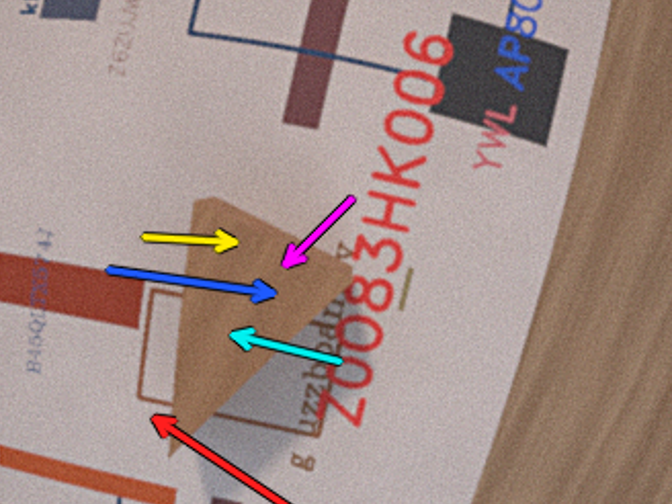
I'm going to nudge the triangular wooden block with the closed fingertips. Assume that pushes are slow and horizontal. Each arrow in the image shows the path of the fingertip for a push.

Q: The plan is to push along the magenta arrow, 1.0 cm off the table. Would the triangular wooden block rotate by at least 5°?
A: No
